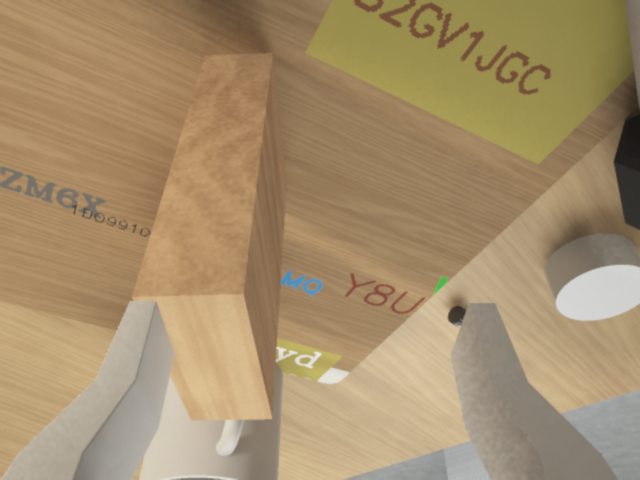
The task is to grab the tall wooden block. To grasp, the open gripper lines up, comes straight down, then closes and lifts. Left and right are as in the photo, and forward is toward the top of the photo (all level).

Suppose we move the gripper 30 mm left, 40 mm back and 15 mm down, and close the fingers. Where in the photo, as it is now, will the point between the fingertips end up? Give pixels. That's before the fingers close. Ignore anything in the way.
(211, 364)

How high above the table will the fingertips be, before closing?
117 mm

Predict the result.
It's held firmly, and lifts cleanly.

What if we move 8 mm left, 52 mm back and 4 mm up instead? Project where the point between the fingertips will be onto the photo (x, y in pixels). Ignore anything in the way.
(287, 445)

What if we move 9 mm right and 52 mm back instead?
(346, 431)

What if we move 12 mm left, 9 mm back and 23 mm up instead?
(250, 452)

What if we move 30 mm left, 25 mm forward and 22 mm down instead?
(173, 177)
